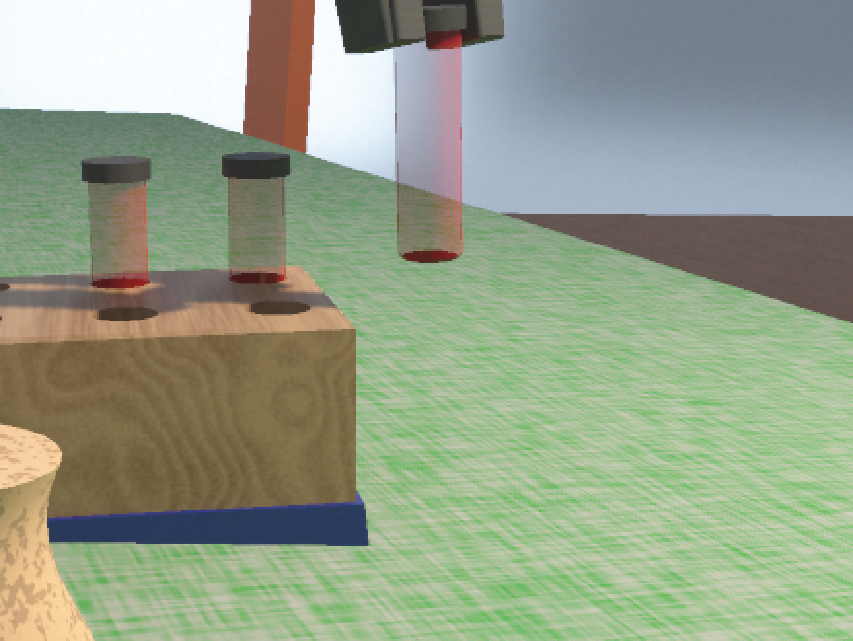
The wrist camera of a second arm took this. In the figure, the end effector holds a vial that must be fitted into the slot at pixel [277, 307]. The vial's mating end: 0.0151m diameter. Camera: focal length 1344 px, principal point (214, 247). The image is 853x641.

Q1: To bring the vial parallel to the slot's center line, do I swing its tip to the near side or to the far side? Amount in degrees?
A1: Near side, 2.1 degrees

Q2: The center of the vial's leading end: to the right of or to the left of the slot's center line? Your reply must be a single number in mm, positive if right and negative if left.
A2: +36

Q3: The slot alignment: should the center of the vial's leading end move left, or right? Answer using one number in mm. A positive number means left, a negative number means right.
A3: +36

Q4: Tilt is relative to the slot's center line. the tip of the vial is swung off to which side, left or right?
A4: right

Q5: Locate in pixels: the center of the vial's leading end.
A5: (430, 256)

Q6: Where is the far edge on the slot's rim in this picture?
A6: (279, 300)

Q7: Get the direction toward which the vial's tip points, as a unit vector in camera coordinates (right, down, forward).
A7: [0.05, 0.98, 0.21]

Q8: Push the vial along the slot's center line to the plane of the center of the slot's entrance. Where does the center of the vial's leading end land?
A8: (429, 305)

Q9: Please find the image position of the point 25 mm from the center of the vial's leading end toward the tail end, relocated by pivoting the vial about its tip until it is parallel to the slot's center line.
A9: (431, 151)
